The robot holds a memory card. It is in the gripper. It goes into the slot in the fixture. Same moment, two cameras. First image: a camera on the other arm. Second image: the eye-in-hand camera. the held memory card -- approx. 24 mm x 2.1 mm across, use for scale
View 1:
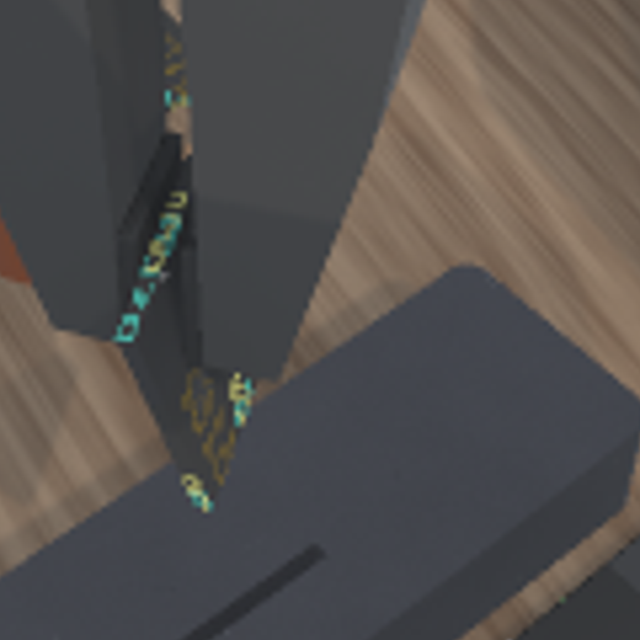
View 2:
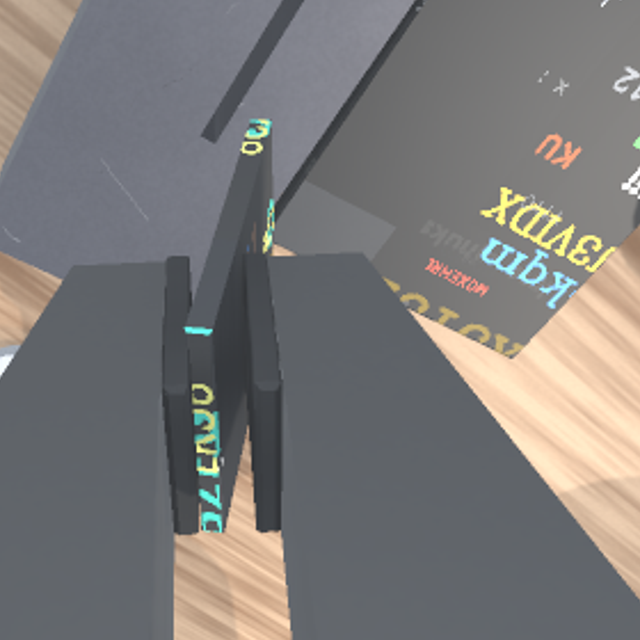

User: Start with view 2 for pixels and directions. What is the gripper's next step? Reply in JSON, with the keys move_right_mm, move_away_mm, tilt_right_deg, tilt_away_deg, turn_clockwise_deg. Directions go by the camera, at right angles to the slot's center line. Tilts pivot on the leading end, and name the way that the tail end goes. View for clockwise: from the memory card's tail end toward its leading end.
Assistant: {"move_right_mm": 1.1, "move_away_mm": -1.4, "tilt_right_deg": 12, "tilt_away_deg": -4, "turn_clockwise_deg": 32}
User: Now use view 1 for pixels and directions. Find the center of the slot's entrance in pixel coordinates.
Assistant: (249, 601)
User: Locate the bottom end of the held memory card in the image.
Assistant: (236, 419)
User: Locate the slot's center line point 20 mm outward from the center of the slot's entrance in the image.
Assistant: (248, 514)
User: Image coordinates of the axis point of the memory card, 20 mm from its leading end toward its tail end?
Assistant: (191, 313)
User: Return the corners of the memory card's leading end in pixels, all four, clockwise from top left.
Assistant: (257, 332), (274, 334), (213, 510), (195, 507)
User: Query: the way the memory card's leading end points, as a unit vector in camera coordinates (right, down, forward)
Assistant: [0.26, 0.61, 0.75]
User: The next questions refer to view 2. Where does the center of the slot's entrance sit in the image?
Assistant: (251, 68)
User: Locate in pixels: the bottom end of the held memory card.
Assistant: (263, 221)
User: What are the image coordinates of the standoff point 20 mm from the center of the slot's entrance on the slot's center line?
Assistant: (260, 126)
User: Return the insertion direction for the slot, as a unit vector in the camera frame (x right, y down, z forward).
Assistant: [0.03, -0.59, 0.81]
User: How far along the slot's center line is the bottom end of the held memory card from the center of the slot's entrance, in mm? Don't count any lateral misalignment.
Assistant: 41 mm
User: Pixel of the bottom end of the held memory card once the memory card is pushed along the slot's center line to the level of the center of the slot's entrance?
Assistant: (245, 79)
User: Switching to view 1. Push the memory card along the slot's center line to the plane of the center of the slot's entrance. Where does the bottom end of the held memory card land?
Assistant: (239, 608)
